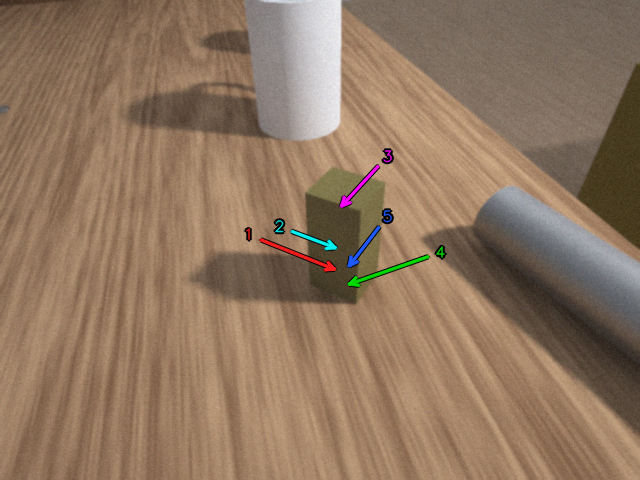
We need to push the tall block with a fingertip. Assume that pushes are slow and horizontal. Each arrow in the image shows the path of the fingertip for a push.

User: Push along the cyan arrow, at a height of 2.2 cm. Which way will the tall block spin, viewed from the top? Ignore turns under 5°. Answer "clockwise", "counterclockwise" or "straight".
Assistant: straight

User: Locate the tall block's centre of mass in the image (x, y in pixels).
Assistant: (344, 237)
